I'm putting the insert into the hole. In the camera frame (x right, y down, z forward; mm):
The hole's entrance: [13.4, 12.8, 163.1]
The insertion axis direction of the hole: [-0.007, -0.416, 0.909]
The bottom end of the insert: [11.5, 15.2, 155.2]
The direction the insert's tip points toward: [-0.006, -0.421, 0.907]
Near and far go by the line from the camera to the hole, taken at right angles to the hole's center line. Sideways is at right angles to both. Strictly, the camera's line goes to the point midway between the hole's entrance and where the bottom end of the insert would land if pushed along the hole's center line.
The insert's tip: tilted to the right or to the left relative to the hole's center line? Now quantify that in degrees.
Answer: Right, 0.1 deg
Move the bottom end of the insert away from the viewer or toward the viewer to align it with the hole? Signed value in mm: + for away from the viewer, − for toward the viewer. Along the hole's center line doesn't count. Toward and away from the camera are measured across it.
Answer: 1
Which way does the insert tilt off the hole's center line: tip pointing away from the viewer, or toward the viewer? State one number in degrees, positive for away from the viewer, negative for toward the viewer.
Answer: -0.3
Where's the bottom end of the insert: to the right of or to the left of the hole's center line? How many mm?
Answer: Left, 2 mm
